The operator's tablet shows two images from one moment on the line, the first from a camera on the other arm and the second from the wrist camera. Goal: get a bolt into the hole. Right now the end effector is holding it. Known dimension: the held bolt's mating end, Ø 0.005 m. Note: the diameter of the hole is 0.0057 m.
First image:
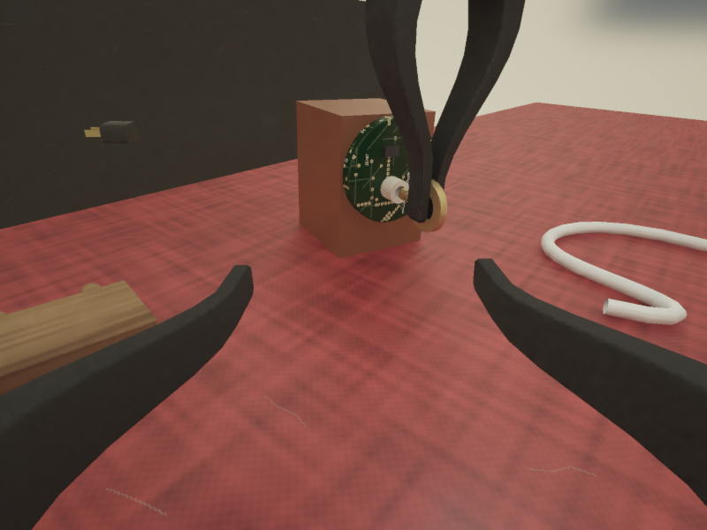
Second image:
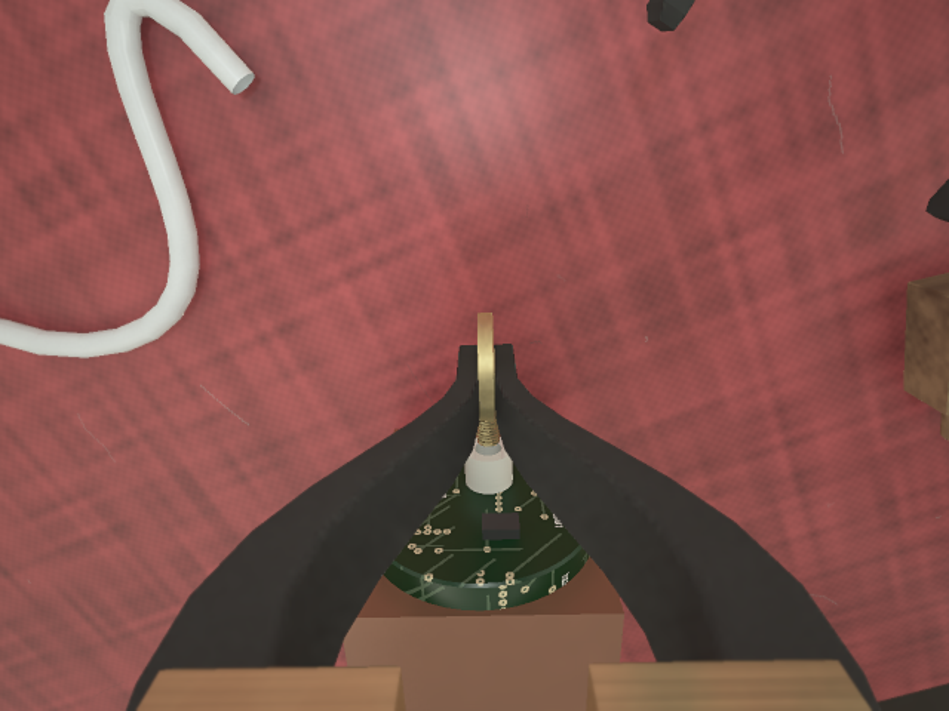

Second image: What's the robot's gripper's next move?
It's lined up and straight, so guide it straight in.
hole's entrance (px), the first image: [400, 192]
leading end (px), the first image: [402, 193]
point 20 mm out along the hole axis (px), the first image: [428, 206]
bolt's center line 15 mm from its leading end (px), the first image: [423, 204]
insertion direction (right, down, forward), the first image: [-0.49, -0.43, 0.76]
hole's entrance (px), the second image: [488, 448]
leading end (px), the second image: [488, 441]
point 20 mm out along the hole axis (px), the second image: [485, 362]
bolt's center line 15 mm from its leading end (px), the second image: [486, 377]
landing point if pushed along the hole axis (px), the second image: [488, 448]
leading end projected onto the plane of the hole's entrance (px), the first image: [400, 192]
